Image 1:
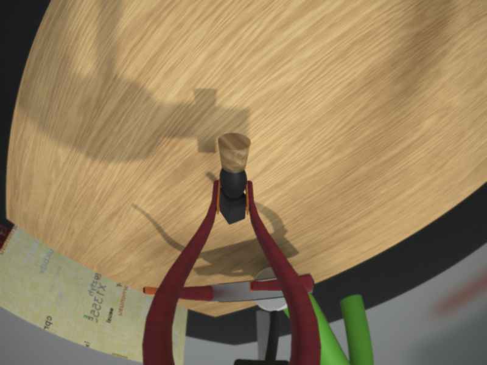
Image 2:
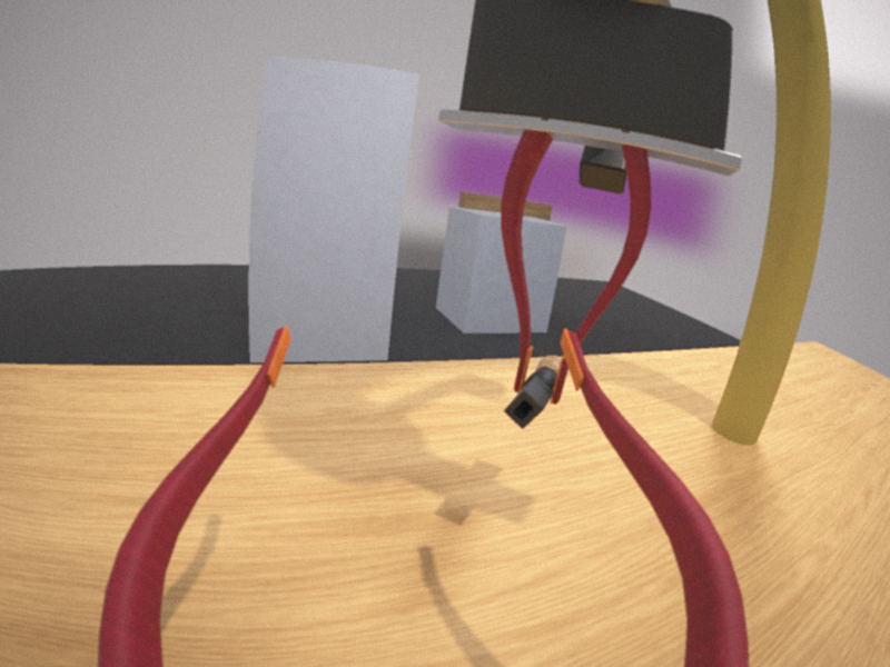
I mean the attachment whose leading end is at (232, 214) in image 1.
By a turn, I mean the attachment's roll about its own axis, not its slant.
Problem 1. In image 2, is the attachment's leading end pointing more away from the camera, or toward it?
toward

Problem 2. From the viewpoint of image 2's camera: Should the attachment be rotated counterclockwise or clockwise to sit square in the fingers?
counterclockwise

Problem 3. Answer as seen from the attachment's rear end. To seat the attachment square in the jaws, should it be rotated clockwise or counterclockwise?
clockwise
